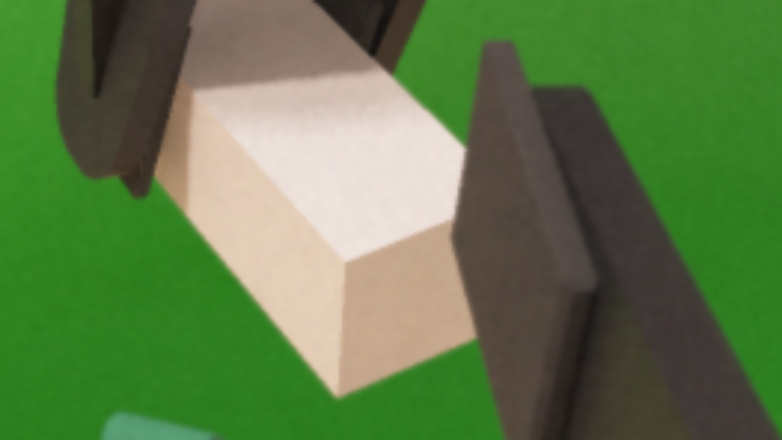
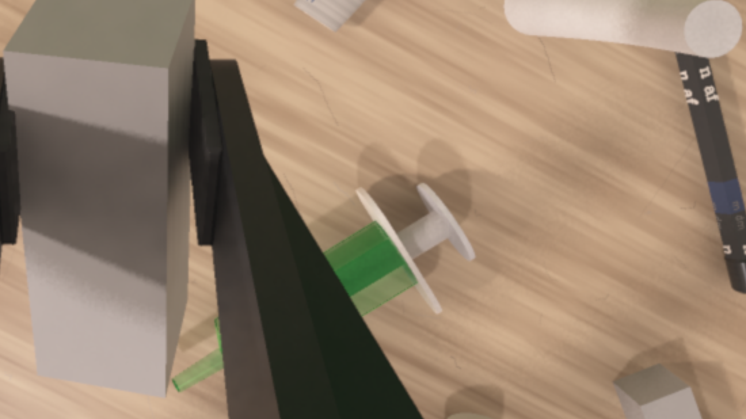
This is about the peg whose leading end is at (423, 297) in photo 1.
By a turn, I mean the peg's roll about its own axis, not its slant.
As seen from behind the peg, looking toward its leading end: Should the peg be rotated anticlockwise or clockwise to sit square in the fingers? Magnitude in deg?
13 degrees anticlockwise
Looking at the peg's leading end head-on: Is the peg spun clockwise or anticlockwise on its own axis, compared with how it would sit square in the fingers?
Anticlockwise
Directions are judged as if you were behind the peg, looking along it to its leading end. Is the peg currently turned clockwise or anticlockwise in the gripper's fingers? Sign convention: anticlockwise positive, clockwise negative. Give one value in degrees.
-13
